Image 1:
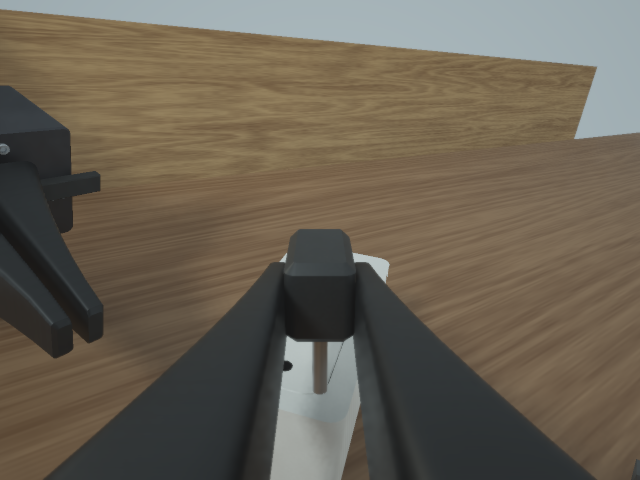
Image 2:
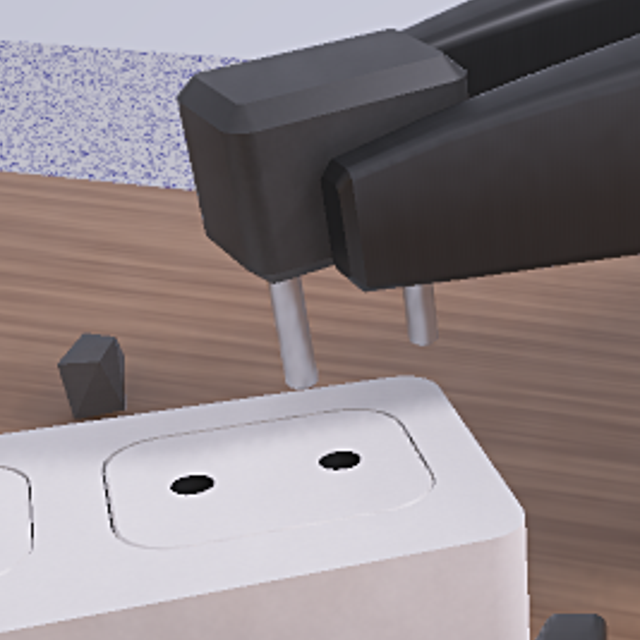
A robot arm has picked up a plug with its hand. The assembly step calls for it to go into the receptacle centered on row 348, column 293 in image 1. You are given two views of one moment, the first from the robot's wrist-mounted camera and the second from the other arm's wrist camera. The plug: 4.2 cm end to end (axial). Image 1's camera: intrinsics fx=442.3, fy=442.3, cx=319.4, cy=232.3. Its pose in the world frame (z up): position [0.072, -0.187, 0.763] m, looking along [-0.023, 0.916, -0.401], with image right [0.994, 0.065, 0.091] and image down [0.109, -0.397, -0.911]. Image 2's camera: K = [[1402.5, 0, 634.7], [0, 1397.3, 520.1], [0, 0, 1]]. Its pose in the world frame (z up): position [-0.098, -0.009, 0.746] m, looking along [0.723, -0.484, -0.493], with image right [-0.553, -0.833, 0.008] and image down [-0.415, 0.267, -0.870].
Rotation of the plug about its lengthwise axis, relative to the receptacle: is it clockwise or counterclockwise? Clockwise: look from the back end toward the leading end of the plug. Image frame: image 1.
Counterclockwise

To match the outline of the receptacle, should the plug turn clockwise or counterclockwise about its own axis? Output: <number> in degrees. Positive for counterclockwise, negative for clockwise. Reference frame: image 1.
-15

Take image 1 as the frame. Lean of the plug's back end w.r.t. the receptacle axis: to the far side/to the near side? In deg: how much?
5° to the far side

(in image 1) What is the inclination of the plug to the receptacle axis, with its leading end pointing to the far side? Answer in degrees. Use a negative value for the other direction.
-5

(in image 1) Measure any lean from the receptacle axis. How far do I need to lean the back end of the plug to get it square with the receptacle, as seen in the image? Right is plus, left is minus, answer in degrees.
5°

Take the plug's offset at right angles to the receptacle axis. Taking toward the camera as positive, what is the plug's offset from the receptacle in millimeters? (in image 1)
19.2 mm

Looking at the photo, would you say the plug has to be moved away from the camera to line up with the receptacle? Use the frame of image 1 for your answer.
Yes
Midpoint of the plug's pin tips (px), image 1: (319, 370)
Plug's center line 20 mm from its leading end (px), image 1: (319, 313)
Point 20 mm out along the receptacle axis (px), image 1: (297, 301)
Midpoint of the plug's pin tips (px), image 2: (364, 361)
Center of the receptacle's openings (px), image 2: (267, 472)
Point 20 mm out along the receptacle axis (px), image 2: (247, 329)
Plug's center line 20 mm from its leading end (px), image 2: (345, 228)
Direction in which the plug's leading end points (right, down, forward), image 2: [0.01, 0.80, 0.60]
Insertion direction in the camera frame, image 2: [-0.01, 0.87, 0.49]
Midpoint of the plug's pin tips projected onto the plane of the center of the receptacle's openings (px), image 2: (369, 412)
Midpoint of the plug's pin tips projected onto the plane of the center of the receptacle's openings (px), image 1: (317, 390)

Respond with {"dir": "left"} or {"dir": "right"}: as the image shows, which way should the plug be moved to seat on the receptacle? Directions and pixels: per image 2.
{"dir": "left"}

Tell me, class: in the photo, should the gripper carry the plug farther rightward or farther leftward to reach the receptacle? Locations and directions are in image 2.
It should carry it farther leftward.
